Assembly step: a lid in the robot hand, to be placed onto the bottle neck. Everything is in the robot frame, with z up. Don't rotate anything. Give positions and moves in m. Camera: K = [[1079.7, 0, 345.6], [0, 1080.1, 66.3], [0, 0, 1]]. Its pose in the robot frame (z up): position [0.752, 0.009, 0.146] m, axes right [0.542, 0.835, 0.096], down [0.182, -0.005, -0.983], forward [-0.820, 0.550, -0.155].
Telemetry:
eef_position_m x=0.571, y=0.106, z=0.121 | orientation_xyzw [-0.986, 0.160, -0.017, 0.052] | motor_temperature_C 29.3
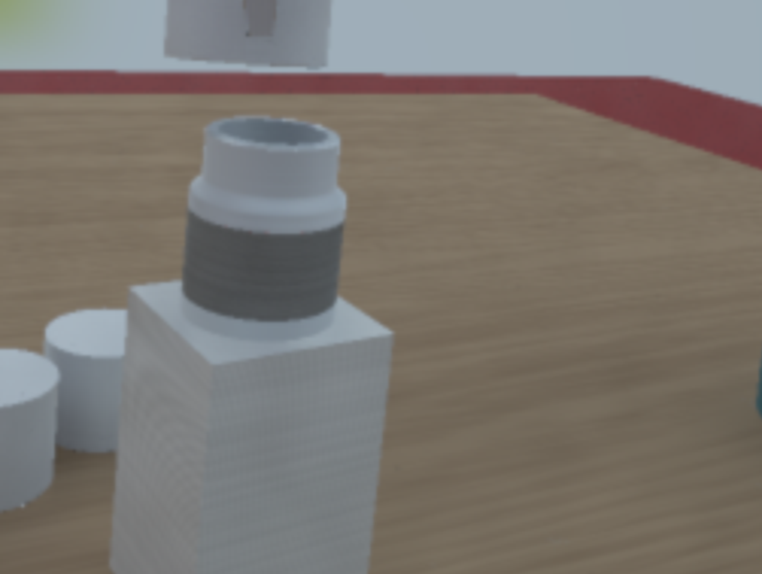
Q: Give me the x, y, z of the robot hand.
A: x=0.571, y=0.106, z=0.121
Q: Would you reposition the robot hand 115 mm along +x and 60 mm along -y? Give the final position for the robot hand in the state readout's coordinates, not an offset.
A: x=0.686, y=0.046, z=0.121
